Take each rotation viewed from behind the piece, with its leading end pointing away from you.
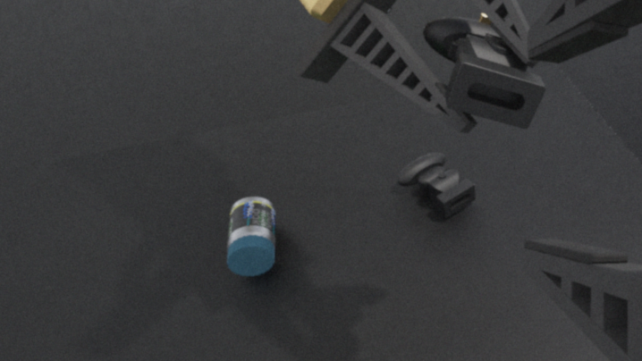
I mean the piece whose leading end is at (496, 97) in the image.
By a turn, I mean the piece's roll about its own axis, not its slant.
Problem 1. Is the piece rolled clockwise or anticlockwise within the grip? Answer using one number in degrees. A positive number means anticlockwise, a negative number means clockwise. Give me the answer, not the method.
-24
